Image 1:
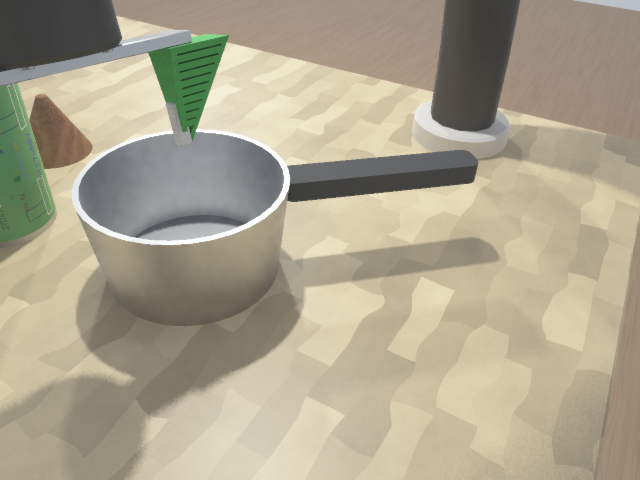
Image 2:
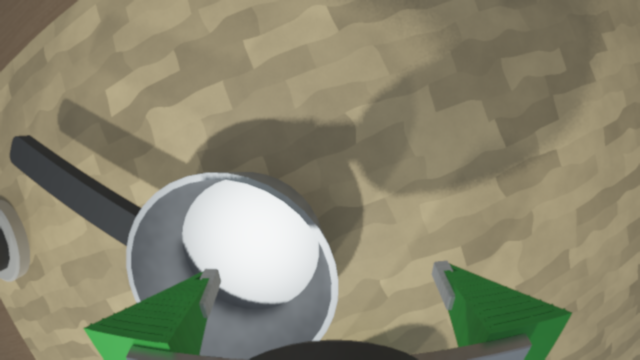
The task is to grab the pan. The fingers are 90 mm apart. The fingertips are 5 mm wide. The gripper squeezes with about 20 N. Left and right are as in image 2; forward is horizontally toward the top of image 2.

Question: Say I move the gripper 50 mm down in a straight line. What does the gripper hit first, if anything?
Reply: Nothing
